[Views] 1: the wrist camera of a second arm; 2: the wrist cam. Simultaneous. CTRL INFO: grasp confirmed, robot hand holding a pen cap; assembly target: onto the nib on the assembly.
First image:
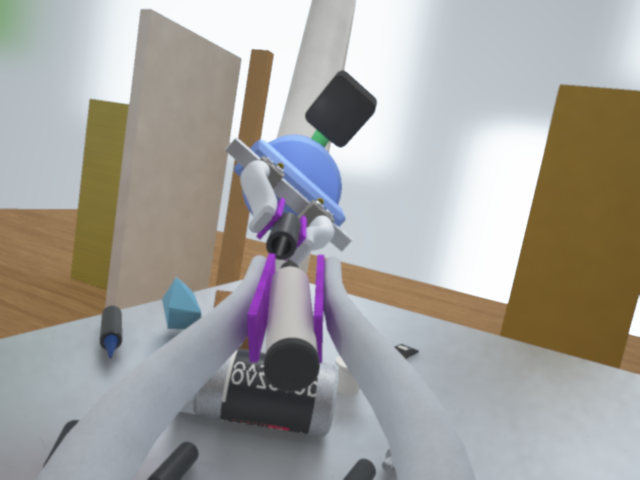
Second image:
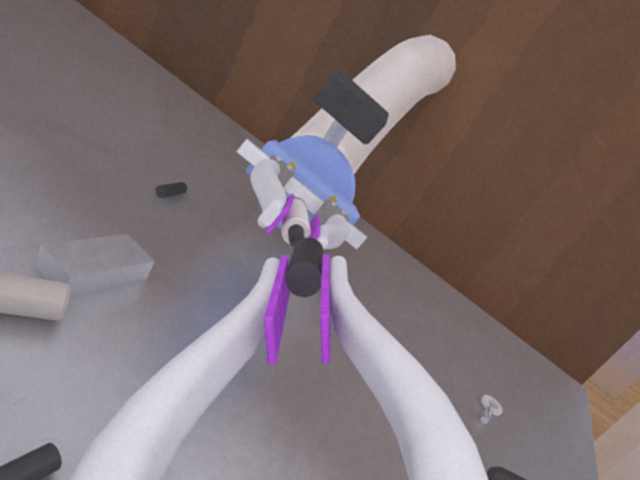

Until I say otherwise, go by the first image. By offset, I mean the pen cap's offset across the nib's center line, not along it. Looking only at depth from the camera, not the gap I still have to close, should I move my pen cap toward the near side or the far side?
Toward the far side.
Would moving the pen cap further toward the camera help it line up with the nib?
No
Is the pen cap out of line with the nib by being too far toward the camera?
Yes
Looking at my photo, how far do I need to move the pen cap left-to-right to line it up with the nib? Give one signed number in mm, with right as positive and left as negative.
+3.0 mm
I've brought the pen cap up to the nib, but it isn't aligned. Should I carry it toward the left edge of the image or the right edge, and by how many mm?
The right edge, 3.0 mm
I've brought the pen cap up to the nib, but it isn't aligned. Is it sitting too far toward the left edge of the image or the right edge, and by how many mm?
The left edge, 3.0 mm
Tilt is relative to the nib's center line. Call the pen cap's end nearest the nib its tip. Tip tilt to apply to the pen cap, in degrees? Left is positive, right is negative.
-5°
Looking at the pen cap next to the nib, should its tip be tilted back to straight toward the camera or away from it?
Its tip should be tilted back away from the camera.
